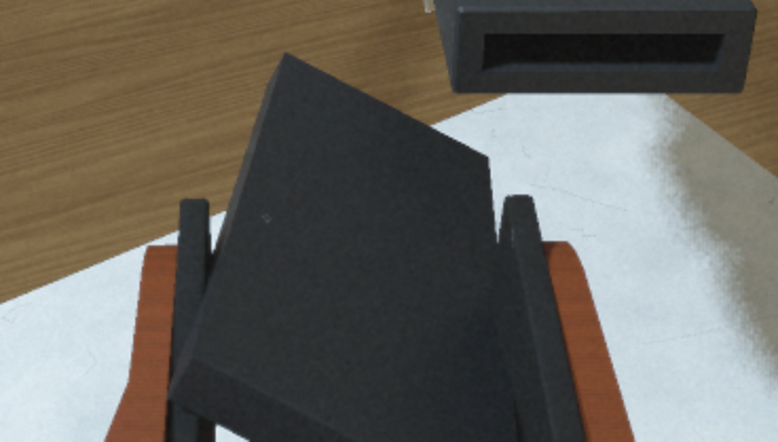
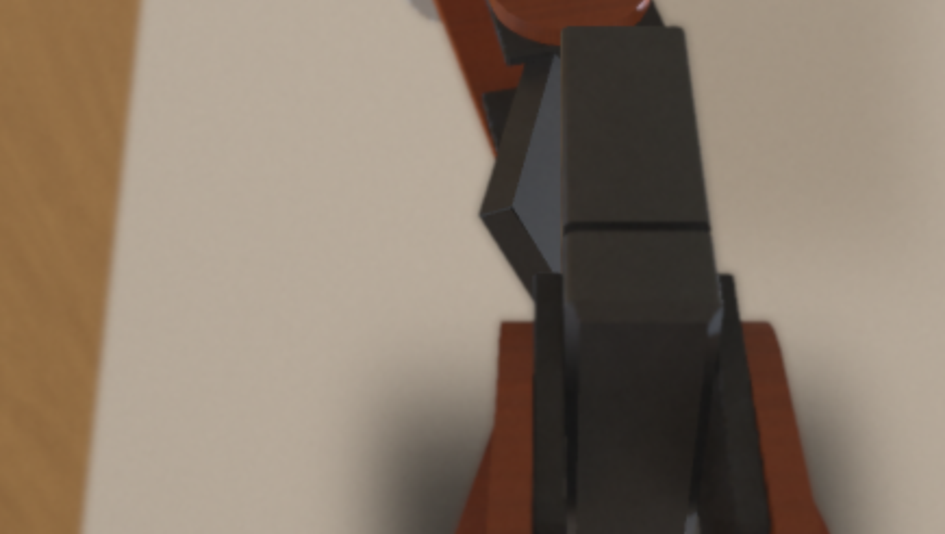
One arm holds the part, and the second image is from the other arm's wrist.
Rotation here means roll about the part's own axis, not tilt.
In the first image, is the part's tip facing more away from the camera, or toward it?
Away

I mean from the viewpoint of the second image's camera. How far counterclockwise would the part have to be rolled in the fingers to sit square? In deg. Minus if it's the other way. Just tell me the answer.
-27.3

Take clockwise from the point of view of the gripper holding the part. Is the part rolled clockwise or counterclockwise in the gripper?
Clockwise

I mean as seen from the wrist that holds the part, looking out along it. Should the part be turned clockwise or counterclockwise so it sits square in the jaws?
Counterclockwise
